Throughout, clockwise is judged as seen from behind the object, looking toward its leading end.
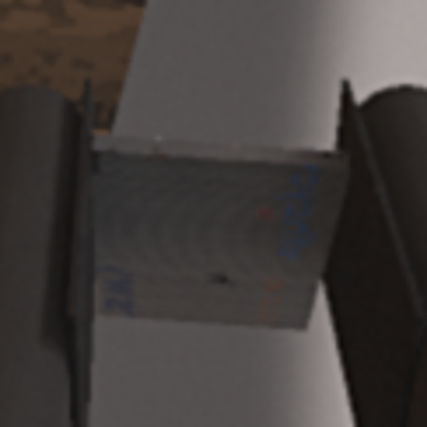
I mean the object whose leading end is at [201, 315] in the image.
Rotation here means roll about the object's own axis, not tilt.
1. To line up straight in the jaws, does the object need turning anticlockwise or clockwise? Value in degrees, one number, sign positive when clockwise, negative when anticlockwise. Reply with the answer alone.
-4.6
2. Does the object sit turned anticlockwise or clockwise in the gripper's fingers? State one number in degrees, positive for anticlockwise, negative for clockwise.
-4.6
